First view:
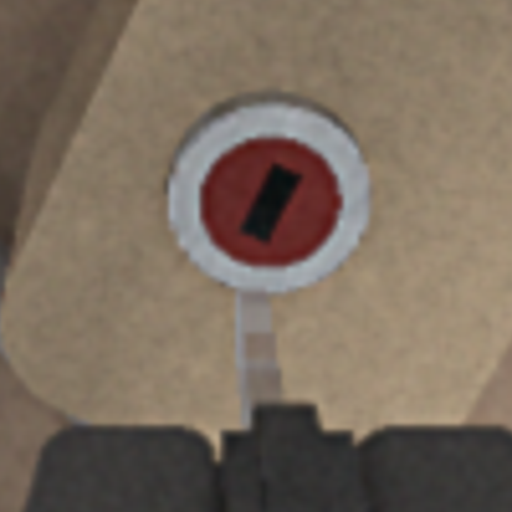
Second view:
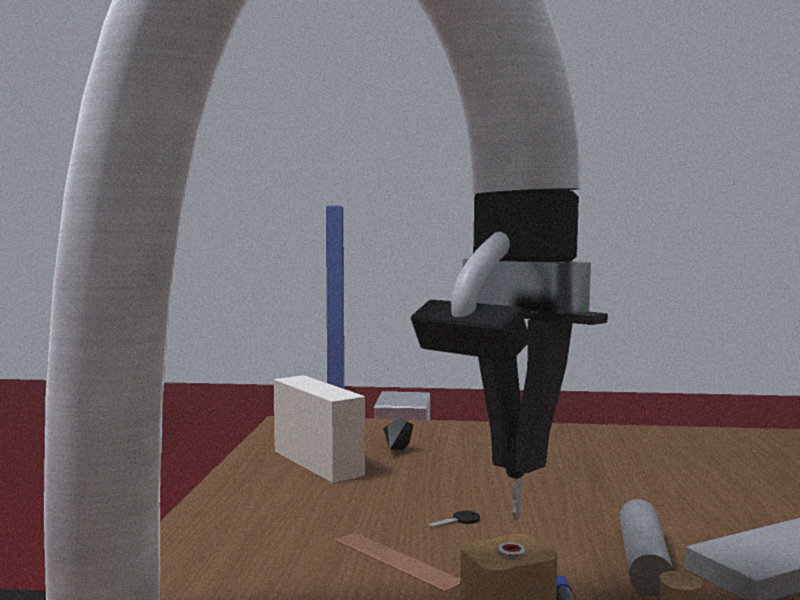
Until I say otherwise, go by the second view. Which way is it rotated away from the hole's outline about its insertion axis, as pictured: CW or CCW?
CCW
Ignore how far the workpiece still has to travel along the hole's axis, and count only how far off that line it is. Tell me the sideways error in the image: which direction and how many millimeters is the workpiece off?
Right, 2.4 mm
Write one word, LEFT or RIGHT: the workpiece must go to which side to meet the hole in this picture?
LEFT
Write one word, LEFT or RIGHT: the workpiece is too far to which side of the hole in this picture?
RIGHT
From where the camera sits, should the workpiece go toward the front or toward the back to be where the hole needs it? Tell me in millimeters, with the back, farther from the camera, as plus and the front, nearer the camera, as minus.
+1.1 mm
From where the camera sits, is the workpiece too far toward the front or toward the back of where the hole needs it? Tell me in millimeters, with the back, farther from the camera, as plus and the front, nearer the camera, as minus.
-1.1 mm
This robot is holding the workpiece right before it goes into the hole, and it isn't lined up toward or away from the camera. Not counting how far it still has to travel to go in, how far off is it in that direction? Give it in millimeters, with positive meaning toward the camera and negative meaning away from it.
+1.1 mm
